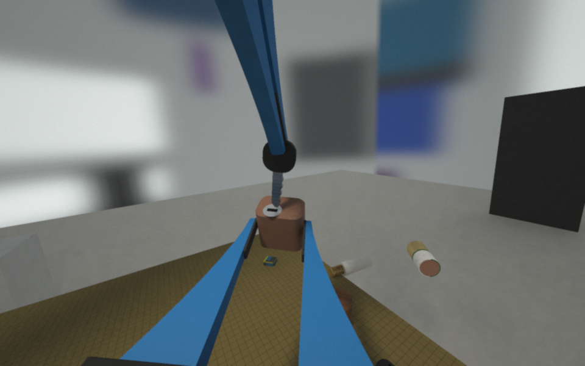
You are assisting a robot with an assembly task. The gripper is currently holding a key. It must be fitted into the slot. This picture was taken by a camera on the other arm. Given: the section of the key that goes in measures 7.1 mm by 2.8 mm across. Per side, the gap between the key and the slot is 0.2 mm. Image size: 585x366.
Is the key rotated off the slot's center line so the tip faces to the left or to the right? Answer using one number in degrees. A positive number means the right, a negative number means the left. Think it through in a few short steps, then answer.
Tip at (276, 206)
30 mm back along its center line: (279, 165)
If it were straight, that would be at (273, 167)
The difference has a component of 5.8 px to the right
At about 1.64 px/mm, that's 5.8 / 1.64 = 3.5 mm
Its rear end leans asin(3.5 / 30) = 7° that way, so its tip points to the left
Answer: -7

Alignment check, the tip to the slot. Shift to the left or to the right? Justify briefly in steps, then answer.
Tip at (276, 206), slot at (272, 210)
Gap along the axis ≈ 3.8 mm
Pushed straight in, it lands at (277, 210)
Its miss has a component of 4.8 px to the right
Scale that way ≈ 1.45 px/mm
Offset = 4.8 / 1.45 = 3.3 mm
Answer: left

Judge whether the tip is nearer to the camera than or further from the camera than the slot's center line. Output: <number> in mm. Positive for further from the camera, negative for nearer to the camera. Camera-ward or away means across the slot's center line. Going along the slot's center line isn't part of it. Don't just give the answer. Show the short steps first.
Tip at (276, 206), slot at (272, 210)
Gap along the axis ≈ 3.8 mm
Pushed straight in, it lands at (277, 210)
Its miss has a component of 0.8 px nearer to the camera
Scale that way ≈ 0.95 px/mm
Offset = 0.8 / 0.95 = 0.8 mm
Answer: -0.8

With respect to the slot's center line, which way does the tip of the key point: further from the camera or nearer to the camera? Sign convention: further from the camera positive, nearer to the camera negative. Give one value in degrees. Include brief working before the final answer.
If it were straight, the key would be seen about 50° from end-on
It's seen about 57° from end-on
Its rear end leans 57 - 50 = 7° further from the camera, so its tip points nearer to the camera
Answer: -7
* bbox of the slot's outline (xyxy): [266, 208, 278, 212]
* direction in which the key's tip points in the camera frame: [-0.09, 0.90, 0.42]
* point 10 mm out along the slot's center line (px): (271, 198)
